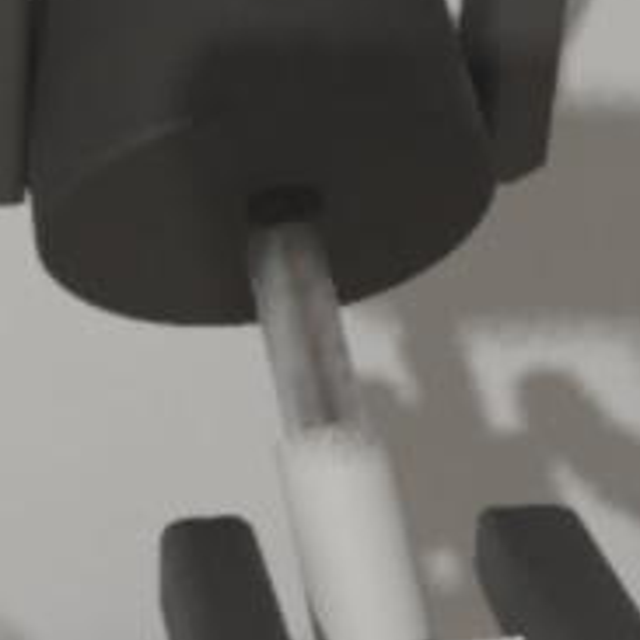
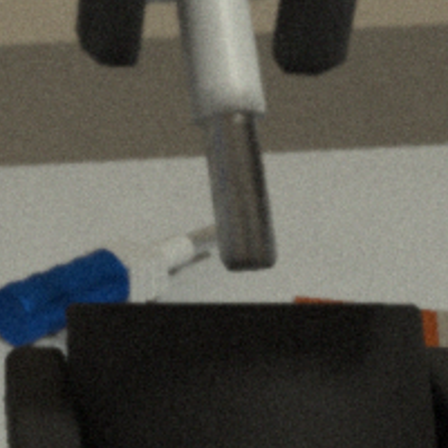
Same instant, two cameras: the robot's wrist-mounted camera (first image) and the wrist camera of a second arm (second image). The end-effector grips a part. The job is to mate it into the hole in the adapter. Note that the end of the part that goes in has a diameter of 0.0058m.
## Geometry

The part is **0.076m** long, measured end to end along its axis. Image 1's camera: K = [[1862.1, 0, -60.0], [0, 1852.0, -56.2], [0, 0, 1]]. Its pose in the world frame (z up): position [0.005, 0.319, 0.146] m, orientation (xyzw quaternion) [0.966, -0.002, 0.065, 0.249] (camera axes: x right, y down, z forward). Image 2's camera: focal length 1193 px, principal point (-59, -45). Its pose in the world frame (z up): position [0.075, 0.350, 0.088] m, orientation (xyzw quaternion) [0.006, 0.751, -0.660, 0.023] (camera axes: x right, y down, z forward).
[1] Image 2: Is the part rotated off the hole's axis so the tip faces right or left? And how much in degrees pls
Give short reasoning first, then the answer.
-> Tip at (250, 268)
20 mm back along its center line: (222, 80)
If it were straight, that would be at (237, 75)
The difference has a component of 14.7 px left
At about 9.53 px/mm, that's 14.7 / 9.53 = 1.5 mm
Its rear end leans asin(1.5 / 20) = 4° that way, so its tip points right
Answer: Right, 4°
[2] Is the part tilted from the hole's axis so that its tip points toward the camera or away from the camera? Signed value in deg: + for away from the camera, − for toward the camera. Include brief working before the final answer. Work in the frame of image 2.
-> Tip at (250, 268)
20 mm back along its center line: (222, 80)
If it were straight, that would be at (237, 75)
The difference has a component of 3.0 px away from the camera
At about 1.57 px/mm, that's 3.0 / 1.57 = 1.9 mm
Its rear end leans asin(1.9 / 20) = 5° that way, so its tip points toward the camera
Answer: -5
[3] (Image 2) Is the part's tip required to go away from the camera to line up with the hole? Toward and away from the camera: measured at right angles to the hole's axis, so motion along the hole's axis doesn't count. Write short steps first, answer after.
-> Image 2: tip at (250, 268), hole at (236, 303)
Image 1: tip at (280, 235), hole at (283, 206)
Let g be the gap along the axis, d the offset away from image 2's camera, and s the offset to the right in image 2
s ≈ 1.7 mm
In image 2 it looks 3.4 mm out along the axis: 1.0 g + 0.01 d = 3.4
In image 1 it looks -0.7 mm across the axis (right is positive): -0.5 d - 0.86 s = -0.7
Solving: g = 3.4 mm, d = -1.5 mm
Answer: Yes
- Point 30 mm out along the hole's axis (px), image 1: (367, 595)
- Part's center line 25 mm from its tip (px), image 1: (359, 574)
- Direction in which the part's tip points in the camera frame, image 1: [-0.12, -0.85, 0.51]
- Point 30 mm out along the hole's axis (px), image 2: (217, 19)
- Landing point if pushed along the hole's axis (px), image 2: (253, 303)
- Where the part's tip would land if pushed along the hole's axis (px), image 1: (272, 195)
